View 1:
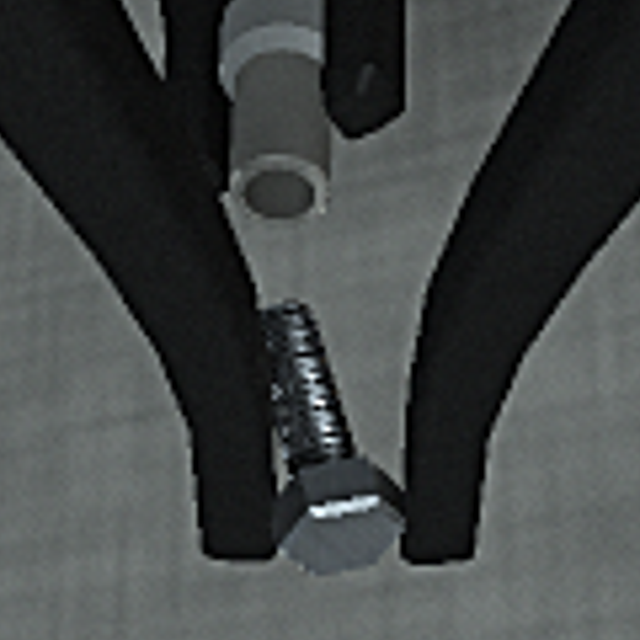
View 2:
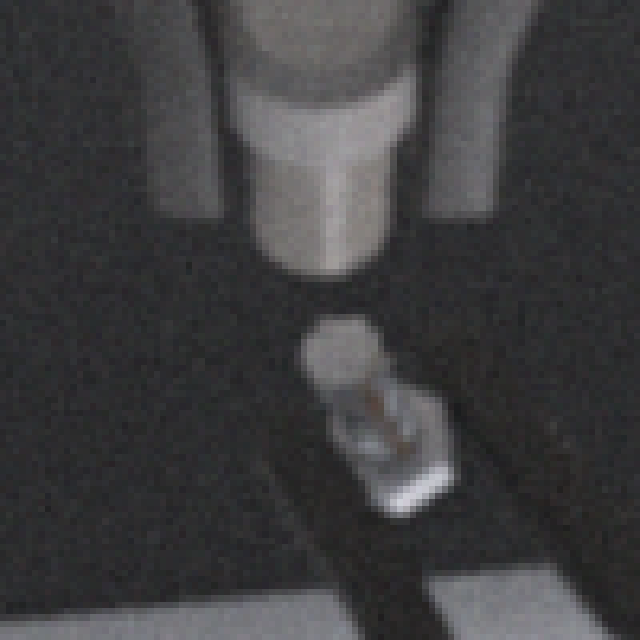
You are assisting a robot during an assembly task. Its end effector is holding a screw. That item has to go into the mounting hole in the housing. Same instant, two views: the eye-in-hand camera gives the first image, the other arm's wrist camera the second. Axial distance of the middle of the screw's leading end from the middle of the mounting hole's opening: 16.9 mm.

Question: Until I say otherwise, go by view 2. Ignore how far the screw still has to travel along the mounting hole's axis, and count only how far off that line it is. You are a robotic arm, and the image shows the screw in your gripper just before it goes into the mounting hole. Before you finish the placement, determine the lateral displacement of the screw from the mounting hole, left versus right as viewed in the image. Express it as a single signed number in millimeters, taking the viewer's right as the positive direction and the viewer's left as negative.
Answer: +1.6 mm
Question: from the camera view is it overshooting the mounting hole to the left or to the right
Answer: to the right
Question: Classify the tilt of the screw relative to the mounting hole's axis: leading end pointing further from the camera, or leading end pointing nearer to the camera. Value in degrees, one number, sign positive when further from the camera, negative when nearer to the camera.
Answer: -6
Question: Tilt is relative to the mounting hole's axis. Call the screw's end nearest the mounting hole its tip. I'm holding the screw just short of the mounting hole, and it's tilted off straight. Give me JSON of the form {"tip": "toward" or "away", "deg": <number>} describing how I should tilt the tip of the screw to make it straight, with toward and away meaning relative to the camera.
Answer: {"tip": "away", "deg": 6}
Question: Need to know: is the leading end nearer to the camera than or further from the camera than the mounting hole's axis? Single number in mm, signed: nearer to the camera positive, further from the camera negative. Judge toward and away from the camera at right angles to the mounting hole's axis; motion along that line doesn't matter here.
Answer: +1.4
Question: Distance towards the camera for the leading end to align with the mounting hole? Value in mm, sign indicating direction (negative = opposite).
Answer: -1.4
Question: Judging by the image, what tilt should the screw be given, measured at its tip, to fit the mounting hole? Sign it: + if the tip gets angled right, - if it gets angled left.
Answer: 13°
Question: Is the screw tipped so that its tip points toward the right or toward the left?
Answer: Its tip points toward the left.
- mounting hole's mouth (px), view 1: (279, 194)
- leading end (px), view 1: (281, 323)
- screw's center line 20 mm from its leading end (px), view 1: (335, 509)
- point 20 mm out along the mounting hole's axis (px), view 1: (273, 366)
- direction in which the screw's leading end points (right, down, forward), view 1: [-0.24, -0.78, 0.57]
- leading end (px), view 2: (340, 352)
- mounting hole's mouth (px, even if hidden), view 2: (319, 219)
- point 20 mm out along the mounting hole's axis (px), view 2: (319, 355)
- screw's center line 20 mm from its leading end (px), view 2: (391, 442)
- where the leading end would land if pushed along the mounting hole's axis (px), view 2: (342, 236)
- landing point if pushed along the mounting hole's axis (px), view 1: (286, 179)
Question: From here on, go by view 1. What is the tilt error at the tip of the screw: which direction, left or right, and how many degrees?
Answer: Left, 14°
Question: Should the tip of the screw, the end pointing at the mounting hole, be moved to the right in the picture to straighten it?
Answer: Yes
